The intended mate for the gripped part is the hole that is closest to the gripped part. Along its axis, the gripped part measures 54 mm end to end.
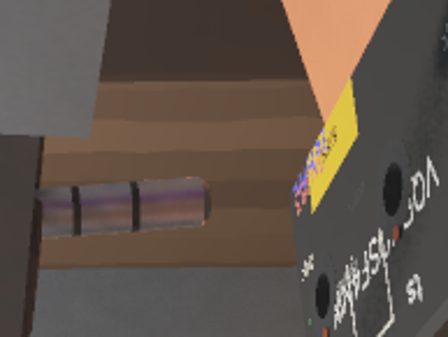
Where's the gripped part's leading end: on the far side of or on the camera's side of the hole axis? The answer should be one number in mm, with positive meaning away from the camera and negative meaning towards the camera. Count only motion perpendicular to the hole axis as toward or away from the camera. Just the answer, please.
-3.0
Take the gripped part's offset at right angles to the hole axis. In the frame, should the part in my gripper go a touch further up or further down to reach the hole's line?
up
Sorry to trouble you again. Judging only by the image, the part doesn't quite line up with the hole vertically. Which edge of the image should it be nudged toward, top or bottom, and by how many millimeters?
Top, 1.2 mm
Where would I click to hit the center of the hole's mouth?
(393, 189)
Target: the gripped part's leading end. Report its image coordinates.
(207, 200)
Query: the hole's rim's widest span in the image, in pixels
55 px
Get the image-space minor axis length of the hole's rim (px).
19 px
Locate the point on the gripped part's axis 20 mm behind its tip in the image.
(51, 213)
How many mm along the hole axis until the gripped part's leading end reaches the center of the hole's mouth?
24.8 mm
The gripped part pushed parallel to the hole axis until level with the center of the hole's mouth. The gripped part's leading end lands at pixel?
(400, 198)
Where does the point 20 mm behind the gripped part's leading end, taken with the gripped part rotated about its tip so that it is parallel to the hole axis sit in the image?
(52, 202)
